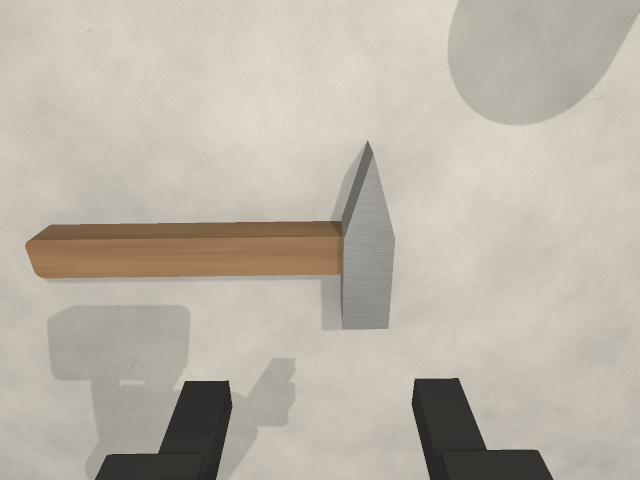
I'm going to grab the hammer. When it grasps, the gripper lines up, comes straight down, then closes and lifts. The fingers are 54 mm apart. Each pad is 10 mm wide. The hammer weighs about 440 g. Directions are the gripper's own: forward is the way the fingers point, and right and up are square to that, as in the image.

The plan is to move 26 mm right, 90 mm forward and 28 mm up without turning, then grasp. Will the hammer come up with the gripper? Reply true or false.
false

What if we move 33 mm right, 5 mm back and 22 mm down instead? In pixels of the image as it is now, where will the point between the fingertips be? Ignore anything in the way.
(426, 451)

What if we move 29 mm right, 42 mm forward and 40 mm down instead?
(389, 380)
